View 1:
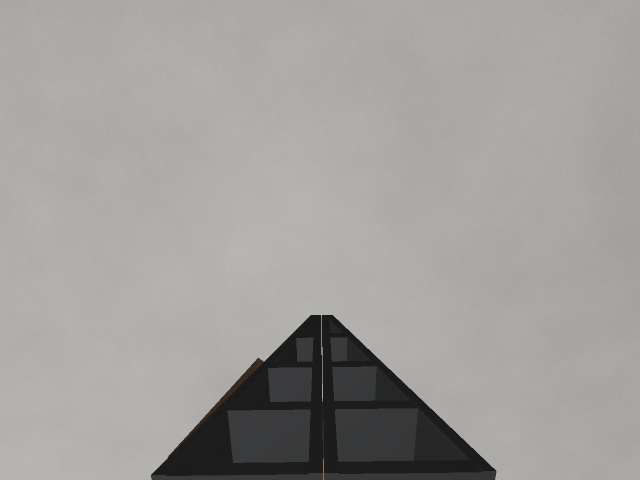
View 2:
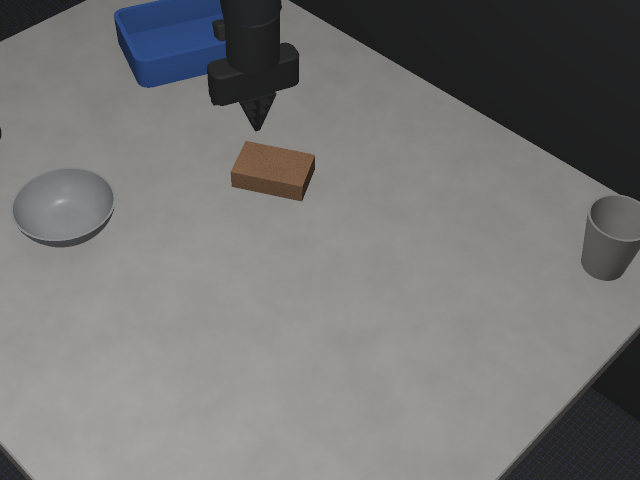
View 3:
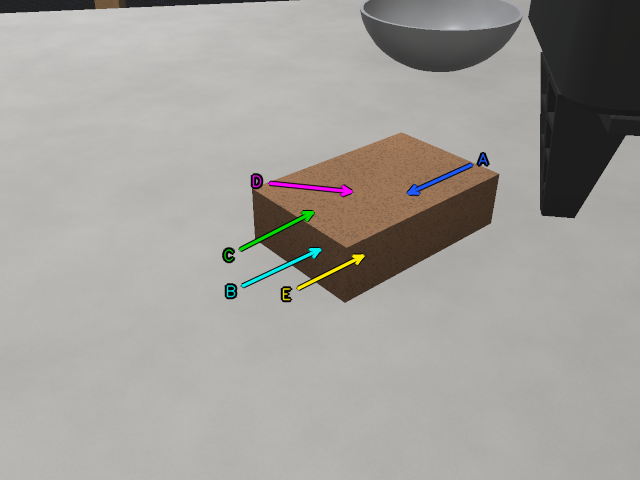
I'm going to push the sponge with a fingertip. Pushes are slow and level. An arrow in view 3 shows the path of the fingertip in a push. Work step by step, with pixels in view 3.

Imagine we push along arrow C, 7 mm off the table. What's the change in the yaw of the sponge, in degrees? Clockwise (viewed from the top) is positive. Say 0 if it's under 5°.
Center of mass: (376, 206)
Path: (240, 249) to (312, 212)
Looking along the push, its line passes 28 mm left of the center of mass.
Pushing on the left turns it clockwise.
Answer: 23
